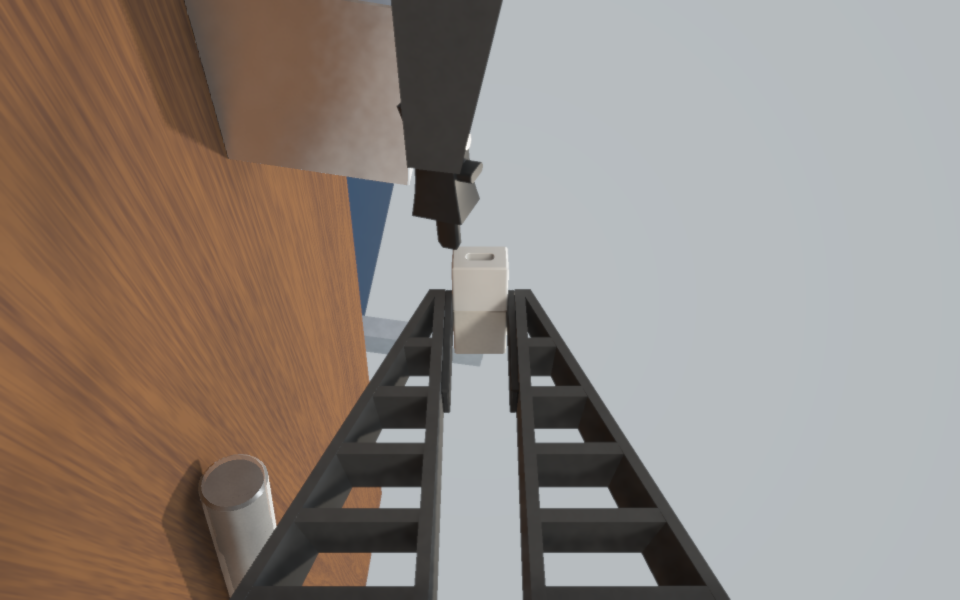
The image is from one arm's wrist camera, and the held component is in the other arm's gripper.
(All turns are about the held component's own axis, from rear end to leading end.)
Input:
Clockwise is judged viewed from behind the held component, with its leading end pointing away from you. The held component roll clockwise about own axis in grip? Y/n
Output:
Yes

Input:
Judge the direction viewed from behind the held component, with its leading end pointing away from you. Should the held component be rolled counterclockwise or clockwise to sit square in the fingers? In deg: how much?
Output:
Counterclockwise, 22°

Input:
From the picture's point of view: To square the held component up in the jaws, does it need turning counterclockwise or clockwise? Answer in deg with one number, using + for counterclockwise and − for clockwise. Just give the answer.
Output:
22
